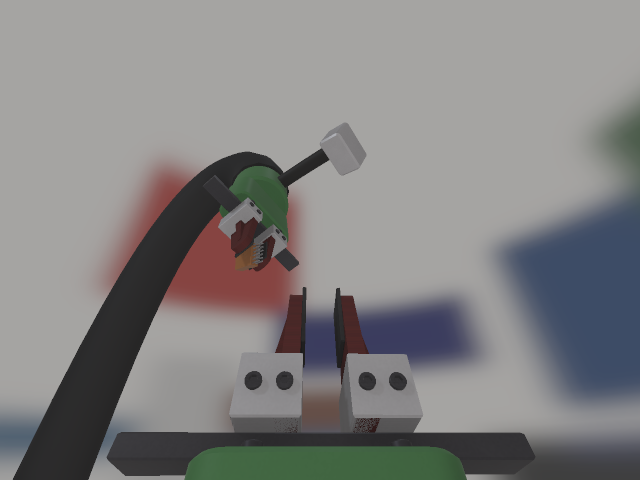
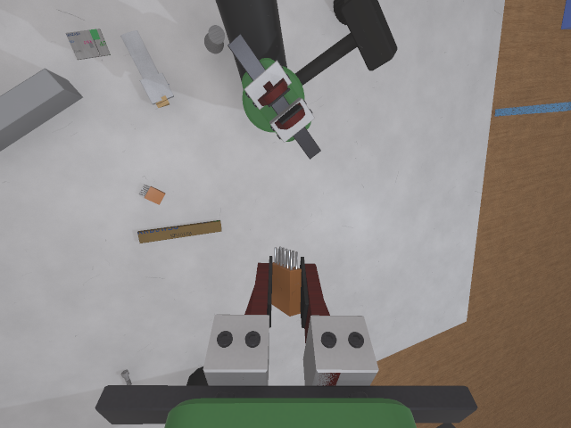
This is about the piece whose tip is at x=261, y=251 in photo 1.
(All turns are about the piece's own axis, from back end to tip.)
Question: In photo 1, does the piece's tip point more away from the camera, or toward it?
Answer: toward

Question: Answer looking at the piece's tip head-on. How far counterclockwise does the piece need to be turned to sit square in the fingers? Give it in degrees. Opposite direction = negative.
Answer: -31

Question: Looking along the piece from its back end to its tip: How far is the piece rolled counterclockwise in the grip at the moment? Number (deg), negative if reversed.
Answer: -31

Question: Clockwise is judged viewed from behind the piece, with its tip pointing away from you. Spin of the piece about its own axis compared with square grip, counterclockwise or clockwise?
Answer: clockwise

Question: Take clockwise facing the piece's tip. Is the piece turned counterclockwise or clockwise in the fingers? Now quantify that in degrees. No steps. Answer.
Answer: counterclockwise, 31°
